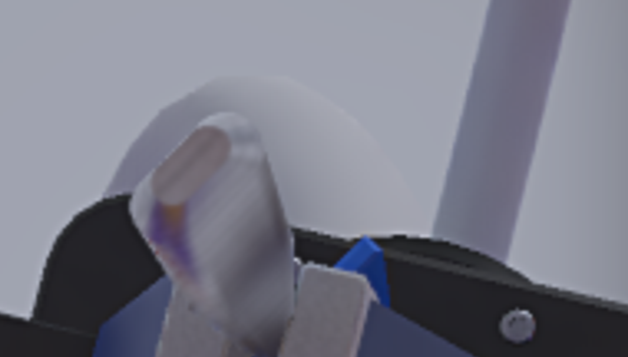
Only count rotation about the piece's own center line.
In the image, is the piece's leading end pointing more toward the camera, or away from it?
Toward

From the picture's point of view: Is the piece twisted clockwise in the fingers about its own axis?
Yes

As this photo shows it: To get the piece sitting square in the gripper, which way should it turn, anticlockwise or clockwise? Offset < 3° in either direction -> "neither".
Anticlockwise
